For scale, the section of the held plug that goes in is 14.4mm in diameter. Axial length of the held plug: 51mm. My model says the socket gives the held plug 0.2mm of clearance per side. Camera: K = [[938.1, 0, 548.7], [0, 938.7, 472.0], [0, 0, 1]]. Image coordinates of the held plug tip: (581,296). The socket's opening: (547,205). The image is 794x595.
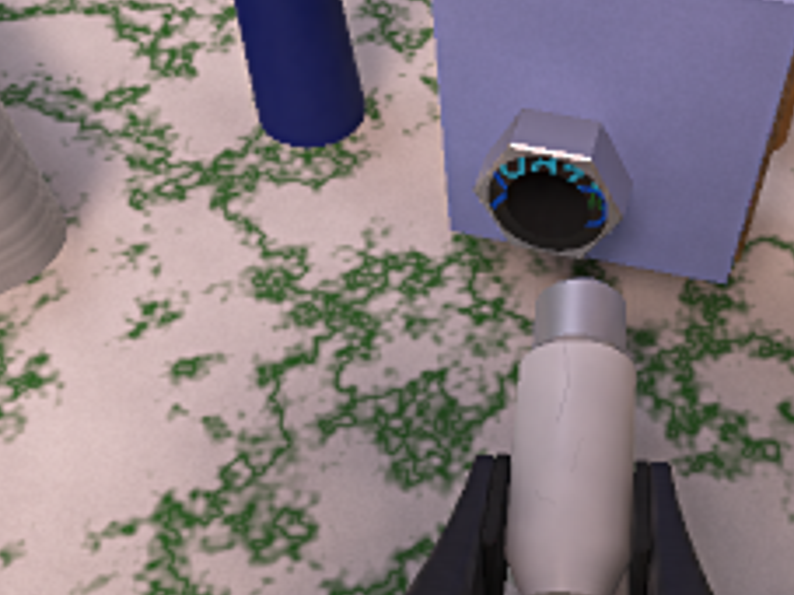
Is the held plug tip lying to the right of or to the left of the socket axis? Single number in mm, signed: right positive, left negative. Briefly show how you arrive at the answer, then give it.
Tip at (581,296), socket at (547,205)
Gap along the axis ≈ 18.4 mm
Pushed straight in, it lands at (604,215)
Its miss has a component of 57.1 px right
Scale that way ≈ 5.94 px/mm
Offset = 57.1 / 5.94 = 9.6 mm
So: +9.6

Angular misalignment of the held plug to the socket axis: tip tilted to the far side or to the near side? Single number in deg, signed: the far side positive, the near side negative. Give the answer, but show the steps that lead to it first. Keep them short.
If it were straight, the held plug would be seen about 49° from end-on
It's seen about 54° from end-on
Its back end leans 54 - 49 = 5° to the far side, so its tip points to the near side
So: -5

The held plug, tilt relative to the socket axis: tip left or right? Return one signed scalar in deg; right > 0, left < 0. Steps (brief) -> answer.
Tip at (581,296)
30 mm back along its center line: (572,467)
If it were straight, that would be at (538,453)
The difference has a component of 37.7 px right
At about 6.96 px/mm, that's 37.7 / 6.96 = 5.4 mm
Its back end leans asin(5.4 / 30) = 10° that way, so its tip points left
So: -10
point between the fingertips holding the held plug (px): (571,499)
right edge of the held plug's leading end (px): (612,301)
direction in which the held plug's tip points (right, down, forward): [0.06, -0.90, 0.42]
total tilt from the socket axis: 11°
